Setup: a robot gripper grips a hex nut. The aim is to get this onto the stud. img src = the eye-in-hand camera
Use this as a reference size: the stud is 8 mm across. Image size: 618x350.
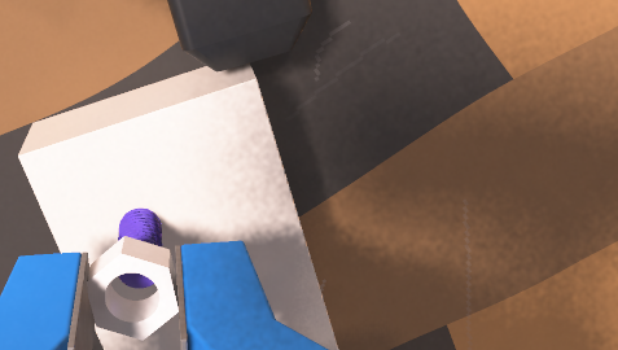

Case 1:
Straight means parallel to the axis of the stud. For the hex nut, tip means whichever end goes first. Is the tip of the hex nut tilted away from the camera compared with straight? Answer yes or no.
yes

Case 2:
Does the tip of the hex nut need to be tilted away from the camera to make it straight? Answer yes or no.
no

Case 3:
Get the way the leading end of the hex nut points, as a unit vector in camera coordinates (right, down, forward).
[0.00, -0.28, 0.96]

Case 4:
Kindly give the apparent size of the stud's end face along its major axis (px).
47 px

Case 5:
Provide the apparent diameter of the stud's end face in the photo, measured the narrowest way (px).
41 px

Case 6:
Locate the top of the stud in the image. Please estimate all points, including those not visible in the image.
(139, 269)

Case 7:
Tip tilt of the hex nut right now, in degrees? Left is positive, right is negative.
-3°

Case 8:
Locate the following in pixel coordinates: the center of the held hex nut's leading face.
(135, 277)

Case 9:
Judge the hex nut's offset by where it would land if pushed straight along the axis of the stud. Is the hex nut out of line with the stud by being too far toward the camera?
Yes

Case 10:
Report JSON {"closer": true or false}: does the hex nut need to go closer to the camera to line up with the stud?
{"closer": false}

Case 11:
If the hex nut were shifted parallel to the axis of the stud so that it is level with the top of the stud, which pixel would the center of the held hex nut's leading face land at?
(136, 263)

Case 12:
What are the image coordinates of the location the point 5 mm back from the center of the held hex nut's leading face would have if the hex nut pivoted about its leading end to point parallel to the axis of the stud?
(134, 294)

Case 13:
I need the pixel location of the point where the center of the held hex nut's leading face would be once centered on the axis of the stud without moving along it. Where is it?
(138, 282)

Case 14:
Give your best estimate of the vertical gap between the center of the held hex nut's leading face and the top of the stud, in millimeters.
4.2 mm

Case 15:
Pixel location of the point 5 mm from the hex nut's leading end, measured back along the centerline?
(133, 292)
